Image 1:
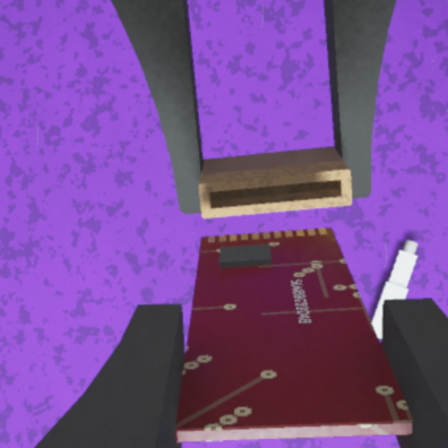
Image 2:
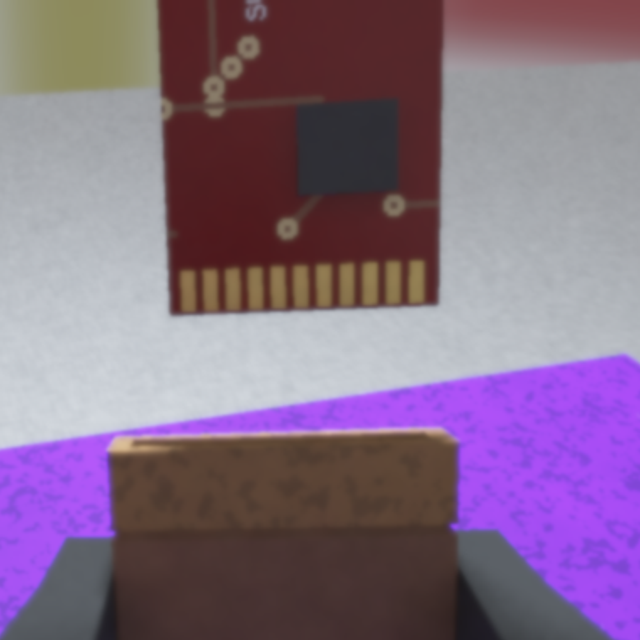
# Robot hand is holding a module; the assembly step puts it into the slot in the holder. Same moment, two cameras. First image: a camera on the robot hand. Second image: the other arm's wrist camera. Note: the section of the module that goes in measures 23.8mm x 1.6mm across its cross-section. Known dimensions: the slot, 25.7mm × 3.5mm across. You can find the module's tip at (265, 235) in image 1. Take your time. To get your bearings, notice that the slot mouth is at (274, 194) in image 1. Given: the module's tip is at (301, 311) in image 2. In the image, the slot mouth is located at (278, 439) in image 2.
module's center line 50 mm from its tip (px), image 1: (283, 367)
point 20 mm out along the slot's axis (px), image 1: (281, 225)
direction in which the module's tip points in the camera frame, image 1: [0.10, -0.30, 0.95]
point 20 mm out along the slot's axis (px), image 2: (273, 203)
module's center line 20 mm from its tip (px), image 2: (298, 76)
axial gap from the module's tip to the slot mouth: 10.7 mm
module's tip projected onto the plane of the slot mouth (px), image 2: (303, 429)
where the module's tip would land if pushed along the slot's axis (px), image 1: (263, 218)

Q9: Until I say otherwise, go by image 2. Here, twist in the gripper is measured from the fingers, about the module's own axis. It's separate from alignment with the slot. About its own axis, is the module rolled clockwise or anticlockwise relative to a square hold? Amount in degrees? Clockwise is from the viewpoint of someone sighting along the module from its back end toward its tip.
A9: anticlockwise, 2°

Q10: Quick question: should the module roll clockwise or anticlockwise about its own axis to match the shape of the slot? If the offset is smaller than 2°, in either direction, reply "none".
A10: none

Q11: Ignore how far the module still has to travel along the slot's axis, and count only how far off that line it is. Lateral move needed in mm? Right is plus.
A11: -2.2 mm

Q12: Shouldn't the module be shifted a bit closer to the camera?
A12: Yes

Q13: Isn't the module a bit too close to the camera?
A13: No

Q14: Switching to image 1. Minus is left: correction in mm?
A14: 2.9 mm

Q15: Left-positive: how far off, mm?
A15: 2.9 mm
